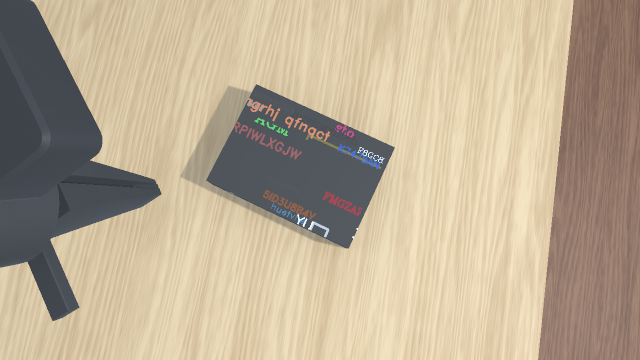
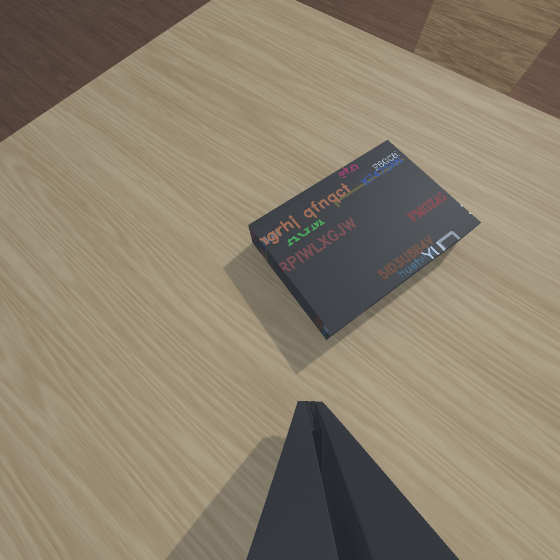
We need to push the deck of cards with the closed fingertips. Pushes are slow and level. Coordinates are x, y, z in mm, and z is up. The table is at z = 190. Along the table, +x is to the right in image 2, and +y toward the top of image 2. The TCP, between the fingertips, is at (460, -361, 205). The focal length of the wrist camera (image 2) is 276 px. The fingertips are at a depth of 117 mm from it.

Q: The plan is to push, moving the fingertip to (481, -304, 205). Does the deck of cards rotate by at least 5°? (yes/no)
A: no

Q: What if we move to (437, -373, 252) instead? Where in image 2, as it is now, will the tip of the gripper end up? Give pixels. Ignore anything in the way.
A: (231, 497)
